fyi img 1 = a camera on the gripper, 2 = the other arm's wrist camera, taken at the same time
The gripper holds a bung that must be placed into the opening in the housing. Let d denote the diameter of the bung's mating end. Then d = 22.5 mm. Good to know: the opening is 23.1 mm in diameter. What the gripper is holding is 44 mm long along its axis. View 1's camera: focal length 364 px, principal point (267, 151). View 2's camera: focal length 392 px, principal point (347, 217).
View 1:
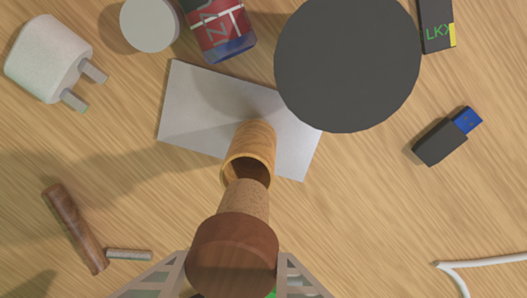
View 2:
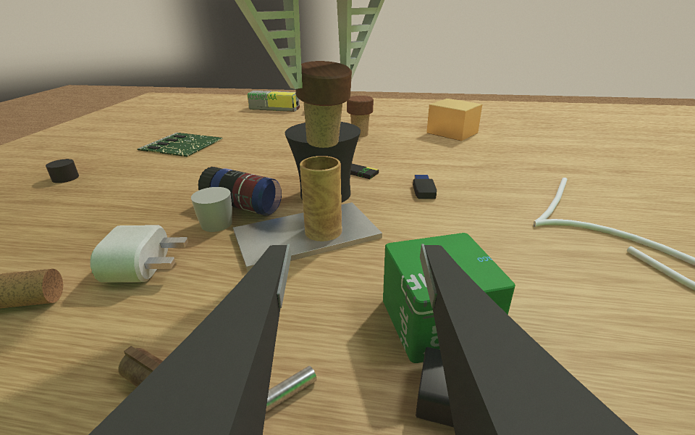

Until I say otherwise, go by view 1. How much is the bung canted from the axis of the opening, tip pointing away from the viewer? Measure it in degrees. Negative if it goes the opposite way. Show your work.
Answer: If it were straight, the bung would be seen about 31° from end-on
It's seen about 39° from end-on
Its tail end leans 39 - 31 = 8° away from the viewer, so its tip points toward the viewer
Answer: -8
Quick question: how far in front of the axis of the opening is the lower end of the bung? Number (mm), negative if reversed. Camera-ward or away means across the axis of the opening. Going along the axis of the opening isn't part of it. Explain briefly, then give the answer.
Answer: View 1: tip at (246, 196), opening at (246, 178)
View 2: tip at (322, 140), opening at (320, 163)
Let g be the gap along the axis, d the offset away from view 1's camera, and s the offset to the right in view 1
s ≈ 2.1 mm
In view 1 it looks 7.7 mm out along the axis: 0.47 g + 0.88 d - 0.01 s = 7.7
In view 2 it looks 13.7 mm out along the axis: 0.93 g - 0.33 d + 0.14 s = 13.7
Solving: g = 14.7 mm, d = 0.9 mm
Answer: -0.9
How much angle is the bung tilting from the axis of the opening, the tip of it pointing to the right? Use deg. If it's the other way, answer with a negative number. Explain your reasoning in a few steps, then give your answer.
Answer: Tip at (246, 196)
30 mm back along its center line: (236, 247)
If it were straight, that would be at (238, 238)
The difference has a component of 0.0 px to the left
At about 2.75 px/mm, that's 0.0 / 2.75 = 0.0 mm
Its tail end leans asin(0.0 / 30) = 0° that way
Answer: 0
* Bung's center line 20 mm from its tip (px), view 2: (323, 109)
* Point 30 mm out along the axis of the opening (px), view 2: (317, 116)
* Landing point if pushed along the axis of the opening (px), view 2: (323, 162)
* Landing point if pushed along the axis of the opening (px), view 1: (250, 180)
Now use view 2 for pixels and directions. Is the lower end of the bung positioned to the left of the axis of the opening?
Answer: No
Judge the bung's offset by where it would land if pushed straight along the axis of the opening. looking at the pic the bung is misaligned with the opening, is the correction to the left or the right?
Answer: to the left
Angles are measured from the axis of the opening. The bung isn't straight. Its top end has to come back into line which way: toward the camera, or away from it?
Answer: away
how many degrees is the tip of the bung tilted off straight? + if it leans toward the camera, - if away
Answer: -7°
